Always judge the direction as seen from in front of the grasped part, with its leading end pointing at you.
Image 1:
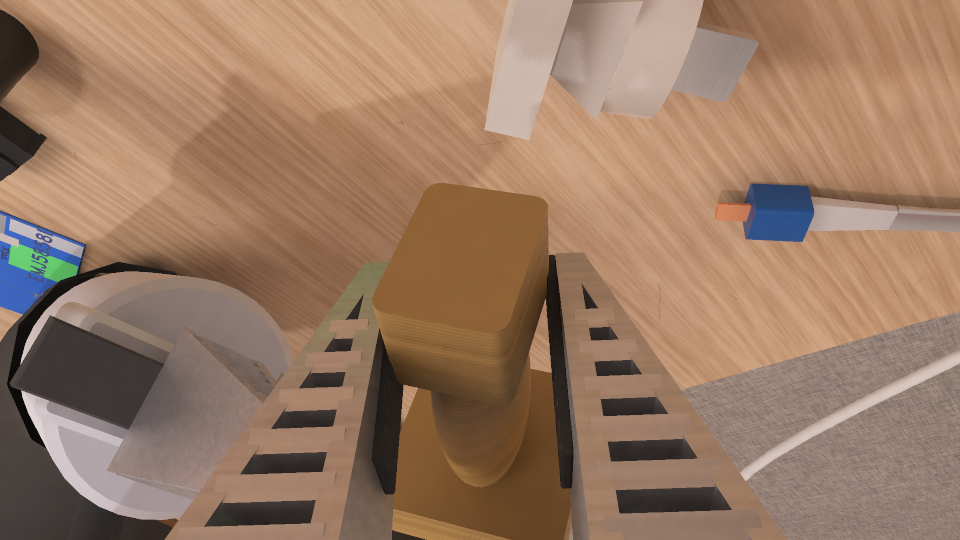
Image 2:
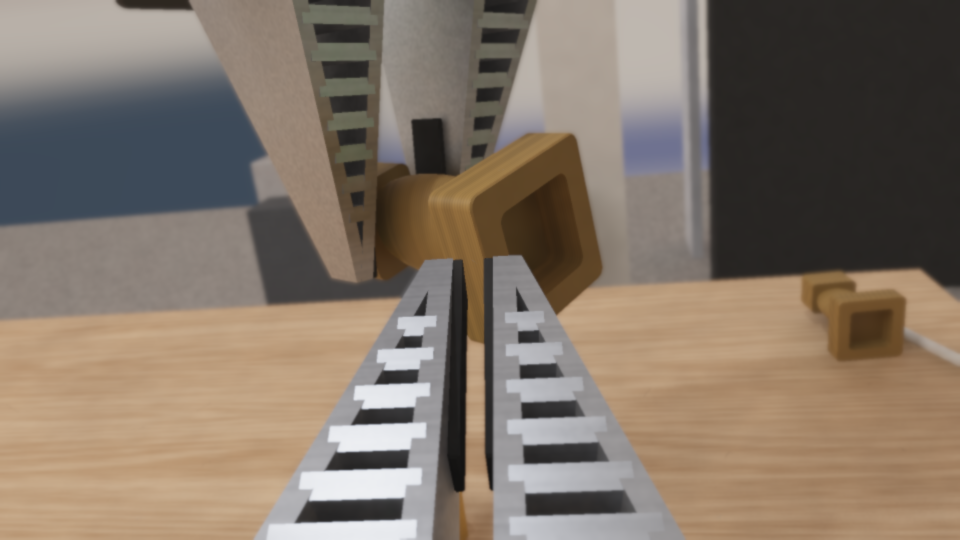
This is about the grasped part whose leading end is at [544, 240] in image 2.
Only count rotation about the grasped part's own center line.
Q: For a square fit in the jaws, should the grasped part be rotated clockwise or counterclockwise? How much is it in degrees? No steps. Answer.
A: 17° clockwise
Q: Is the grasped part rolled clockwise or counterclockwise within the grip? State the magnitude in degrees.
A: 17° counterclockwise
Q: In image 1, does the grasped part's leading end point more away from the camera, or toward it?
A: away
